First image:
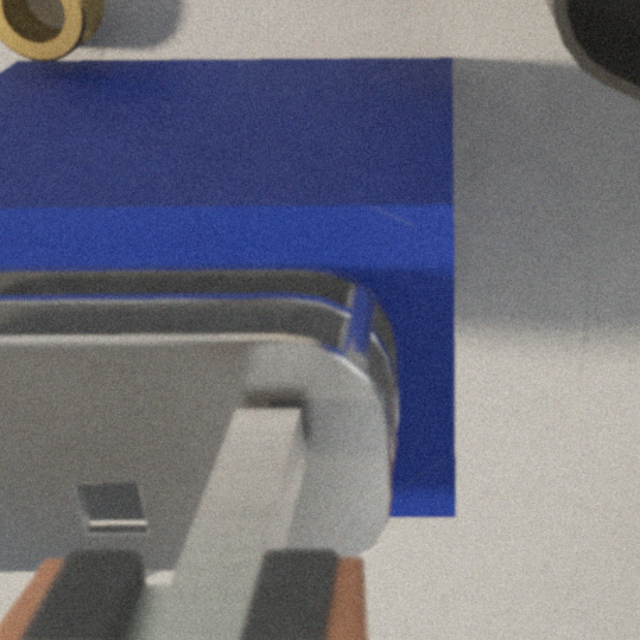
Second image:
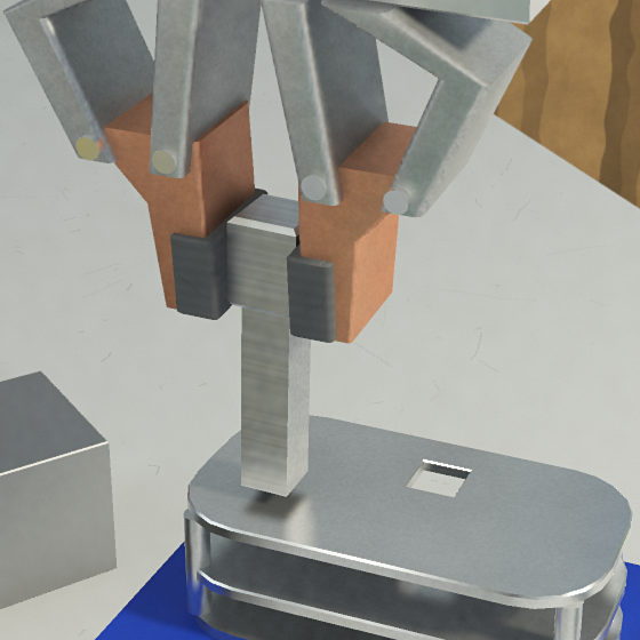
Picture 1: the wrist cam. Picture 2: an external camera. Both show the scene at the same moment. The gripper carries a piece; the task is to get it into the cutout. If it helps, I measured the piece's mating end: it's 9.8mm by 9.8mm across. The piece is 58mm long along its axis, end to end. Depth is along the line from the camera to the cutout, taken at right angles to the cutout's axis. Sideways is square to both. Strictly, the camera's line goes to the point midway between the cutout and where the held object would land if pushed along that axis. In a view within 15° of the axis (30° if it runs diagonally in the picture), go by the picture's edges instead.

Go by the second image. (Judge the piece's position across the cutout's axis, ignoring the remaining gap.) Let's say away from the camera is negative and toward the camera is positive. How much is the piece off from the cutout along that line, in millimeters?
+4.3 mm
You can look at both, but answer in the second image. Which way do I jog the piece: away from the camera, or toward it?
away
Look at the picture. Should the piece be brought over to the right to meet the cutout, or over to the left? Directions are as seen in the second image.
right
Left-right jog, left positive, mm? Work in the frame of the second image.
-32.8 mm
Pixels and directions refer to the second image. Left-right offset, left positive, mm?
32.8 mm
